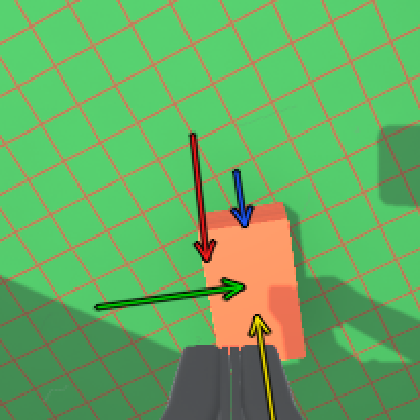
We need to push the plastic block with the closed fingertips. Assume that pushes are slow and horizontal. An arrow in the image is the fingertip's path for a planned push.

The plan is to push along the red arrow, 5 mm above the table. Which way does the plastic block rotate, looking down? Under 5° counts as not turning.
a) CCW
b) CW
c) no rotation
a
